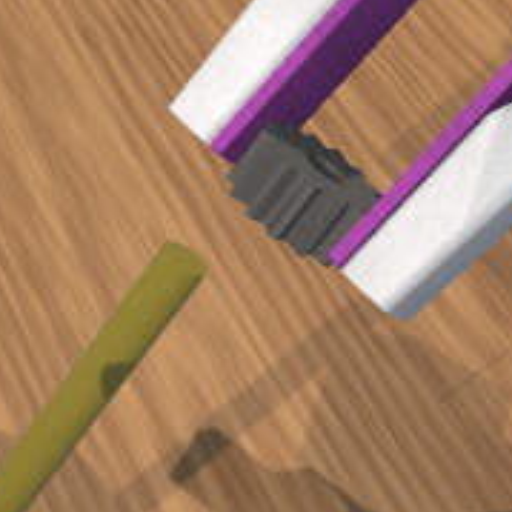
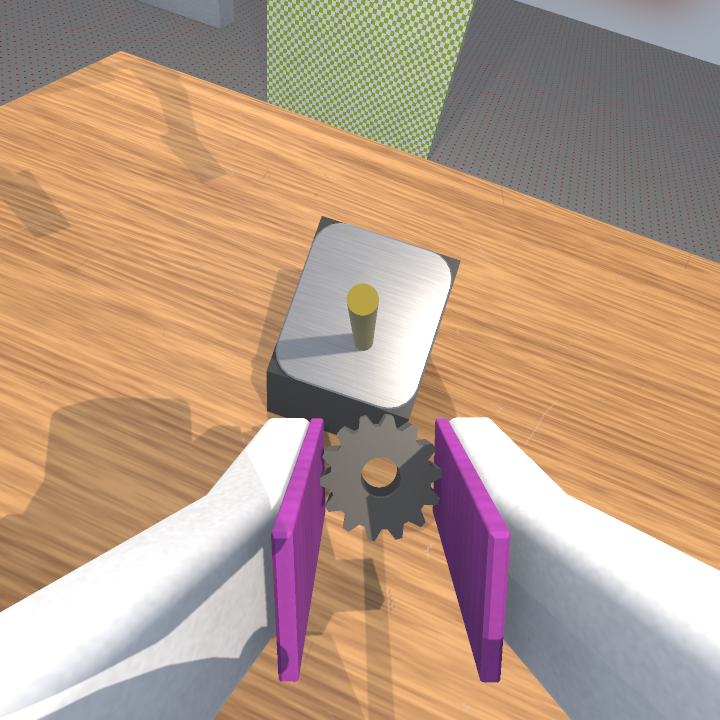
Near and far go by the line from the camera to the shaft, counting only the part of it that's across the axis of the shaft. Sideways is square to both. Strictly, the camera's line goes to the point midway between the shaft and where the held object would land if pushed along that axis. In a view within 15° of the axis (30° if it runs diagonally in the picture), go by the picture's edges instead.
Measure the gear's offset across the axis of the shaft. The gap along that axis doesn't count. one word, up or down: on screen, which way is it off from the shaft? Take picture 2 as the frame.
down

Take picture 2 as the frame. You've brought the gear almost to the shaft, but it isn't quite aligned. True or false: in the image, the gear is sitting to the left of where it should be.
False

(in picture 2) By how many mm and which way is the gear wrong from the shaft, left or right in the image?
3.1 mm right

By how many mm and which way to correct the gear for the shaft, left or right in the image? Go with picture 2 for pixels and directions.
3.1 mm left
